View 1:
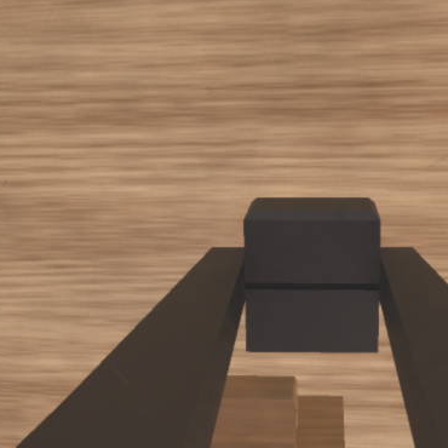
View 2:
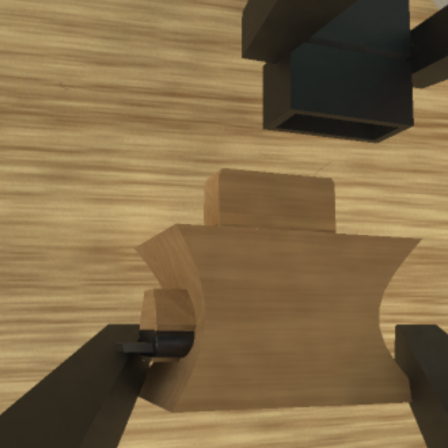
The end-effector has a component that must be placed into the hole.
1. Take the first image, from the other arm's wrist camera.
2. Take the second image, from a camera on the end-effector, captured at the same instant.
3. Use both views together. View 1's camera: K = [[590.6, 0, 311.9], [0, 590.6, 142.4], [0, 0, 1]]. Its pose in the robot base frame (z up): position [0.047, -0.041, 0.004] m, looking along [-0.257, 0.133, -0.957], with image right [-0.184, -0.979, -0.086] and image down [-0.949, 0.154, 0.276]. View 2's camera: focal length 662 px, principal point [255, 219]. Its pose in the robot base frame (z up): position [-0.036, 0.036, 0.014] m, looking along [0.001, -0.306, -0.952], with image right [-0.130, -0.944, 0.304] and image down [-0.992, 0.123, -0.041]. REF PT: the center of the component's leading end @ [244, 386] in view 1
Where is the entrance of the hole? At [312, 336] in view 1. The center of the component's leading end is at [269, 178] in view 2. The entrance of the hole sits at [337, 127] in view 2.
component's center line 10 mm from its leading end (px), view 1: [244, 430]
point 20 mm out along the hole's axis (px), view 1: [312, 426]
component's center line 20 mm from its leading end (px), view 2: [269, 291]
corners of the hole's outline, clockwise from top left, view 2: [275, 127], [295, 113], [400, 127], [374, 140]
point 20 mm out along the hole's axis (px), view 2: [339, 232]
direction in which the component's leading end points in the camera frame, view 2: [0.00, -0.99, 0.16]
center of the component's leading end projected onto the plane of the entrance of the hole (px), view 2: [269, 118]
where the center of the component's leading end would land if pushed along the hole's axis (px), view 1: [243, 336]
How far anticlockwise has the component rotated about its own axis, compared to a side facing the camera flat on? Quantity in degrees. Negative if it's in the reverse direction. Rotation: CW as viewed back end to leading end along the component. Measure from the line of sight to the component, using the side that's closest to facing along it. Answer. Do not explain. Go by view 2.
-22
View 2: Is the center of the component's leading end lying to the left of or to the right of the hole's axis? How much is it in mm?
13 mm left
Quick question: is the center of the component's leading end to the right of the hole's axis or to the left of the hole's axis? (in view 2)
left
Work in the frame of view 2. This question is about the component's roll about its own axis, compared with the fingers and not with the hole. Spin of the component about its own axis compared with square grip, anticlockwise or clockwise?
clockwise
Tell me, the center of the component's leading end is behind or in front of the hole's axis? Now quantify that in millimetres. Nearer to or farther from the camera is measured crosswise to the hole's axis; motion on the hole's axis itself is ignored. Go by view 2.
6 mm in front
